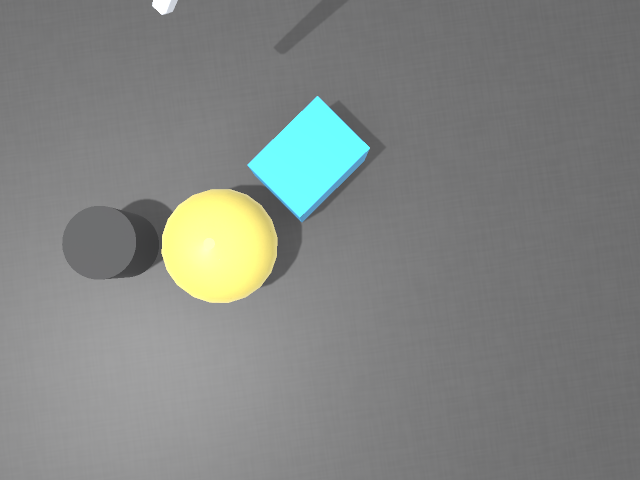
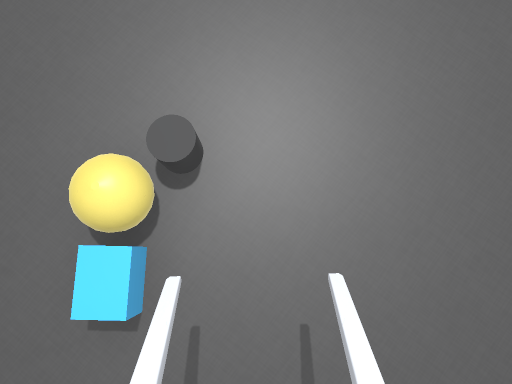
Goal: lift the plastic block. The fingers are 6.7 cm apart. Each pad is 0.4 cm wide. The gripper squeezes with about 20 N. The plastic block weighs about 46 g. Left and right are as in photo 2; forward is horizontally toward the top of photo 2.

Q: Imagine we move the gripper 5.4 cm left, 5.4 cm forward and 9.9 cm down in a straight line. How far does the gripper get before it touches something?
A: About 8.5 cm
